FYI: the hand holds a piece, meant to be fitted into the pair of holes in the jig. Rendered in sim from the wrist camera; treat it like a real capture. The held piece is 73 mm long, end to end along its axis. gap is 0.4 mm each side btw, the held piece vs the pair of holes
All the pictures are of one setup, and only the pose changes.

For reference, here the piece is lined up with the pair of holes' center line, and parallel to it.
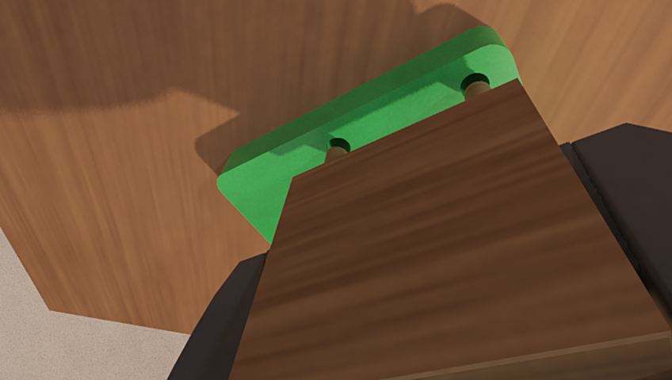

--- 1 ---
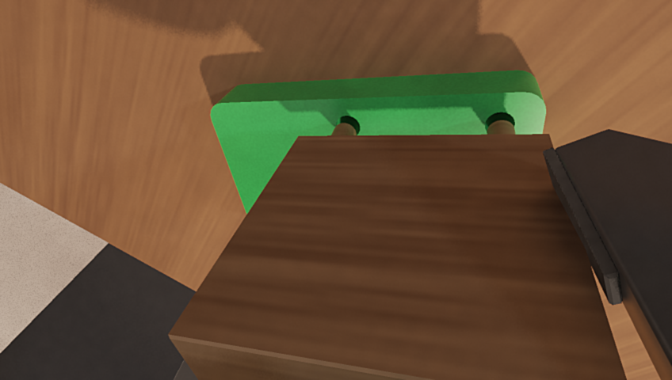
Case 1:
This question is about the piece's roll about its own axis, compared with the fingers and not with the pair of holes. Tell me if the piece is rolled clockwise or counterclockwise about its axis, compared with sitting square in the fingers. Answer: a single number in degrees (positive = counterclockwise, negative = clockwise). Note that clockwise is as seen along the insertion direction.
-22
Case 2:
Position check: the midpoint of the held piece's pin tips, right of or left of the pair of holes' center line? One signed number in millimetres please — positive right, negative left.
0
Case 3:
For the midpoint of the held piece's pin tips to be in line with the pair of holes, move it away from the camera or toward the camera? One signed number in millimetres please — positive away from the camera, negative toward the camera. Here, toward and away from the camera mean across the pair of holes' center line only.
0
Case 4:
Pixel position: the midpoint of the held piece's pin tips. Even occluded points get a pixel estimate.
(418, 131)
